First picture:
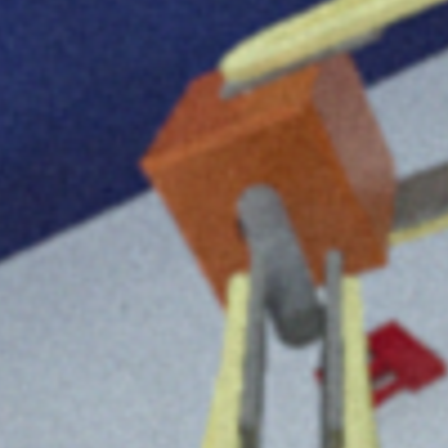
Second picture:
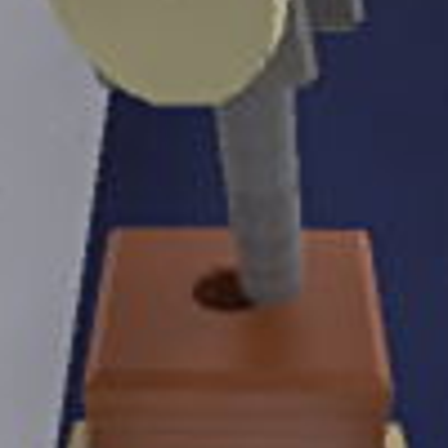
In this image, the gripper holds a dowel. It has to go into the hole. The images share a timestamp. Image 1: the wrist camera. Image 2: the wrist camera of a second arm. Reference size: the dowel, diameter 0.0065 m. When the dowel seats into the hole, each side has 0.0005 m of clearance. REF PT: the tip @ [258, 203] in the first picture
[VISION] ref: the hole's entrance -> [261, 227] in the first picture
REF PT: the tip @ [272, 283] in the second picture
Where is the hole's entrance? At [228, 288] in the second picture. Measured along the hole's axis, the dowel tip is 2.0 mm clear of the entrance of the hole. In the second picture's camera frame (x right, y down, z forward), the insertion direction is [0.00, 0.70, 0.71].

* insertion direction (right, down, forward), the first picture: [0.14, -0.52, 0.84]
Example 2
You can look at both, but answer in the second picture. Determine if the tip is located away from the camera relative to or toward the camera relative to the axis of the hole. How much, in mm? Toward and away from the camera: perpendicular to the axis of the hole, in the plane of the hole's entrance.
toward, 2.0 mm
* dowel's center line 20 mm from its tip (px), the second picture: [257, 135]
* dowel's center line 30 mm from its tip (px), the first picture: [292, 301]
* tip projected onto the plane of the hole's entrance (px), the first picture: [260, 197]
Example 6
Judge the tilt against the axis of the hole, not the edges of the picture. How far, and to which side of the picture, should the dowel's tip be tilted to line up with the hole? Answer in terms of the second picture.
5° to the left
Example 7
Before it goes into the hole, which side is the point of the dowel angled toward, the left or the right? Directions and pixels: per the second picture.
It's angled toward the right.
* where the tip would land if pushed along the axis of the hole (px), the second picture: [271, 299]
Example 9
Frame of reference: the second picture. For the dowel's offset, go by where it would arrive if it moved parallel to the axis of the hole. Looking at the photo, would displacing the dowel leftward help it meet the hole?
Yes
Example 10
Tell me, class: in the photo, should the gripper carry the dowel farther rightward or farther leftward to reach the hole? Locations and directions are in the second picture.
It should carry it farther leftward.
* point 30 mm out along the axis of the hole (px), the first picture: [226, 333]
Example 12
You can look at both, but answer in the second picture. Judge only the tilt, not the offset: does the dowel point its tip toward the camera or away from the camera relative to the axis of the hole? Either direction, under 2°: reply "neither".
away
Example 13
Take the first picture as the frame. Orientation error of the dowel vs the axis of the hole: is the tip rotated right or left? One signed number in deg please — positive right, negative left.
-16
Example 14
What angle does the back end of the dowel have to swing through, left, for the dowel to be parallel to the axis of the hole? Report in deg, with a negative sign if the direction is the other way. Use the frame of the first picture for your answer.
16
